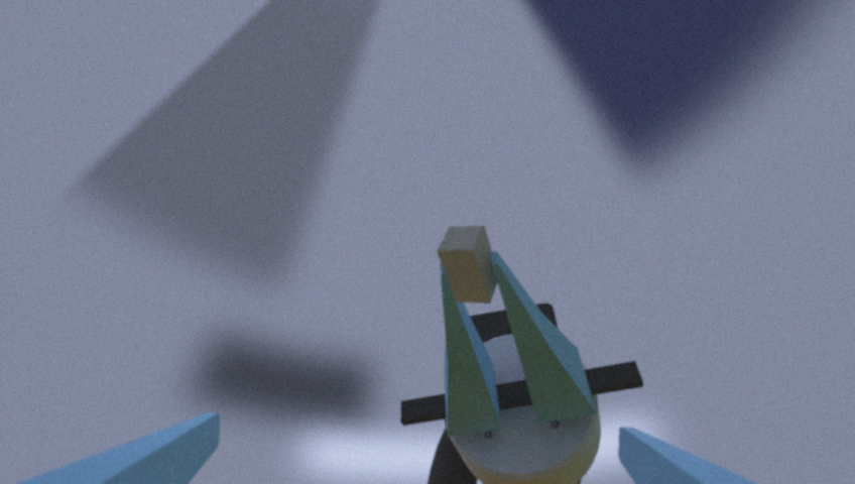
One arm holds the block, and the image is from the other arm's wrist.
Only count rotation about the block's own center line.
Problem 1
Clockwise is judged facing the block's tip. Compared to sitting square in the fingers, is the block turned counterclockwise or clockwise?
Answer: Clockwise

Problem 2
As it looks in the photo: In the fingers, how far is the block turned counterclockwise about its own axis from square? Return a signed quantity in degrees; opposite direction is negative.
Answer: -19

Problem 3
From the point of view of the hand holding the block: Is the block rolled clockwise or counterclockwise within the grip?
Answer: Counterclockwise

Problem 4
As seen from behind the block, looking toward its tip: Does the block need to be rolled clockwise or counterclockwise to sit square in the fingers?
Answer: Clockwise
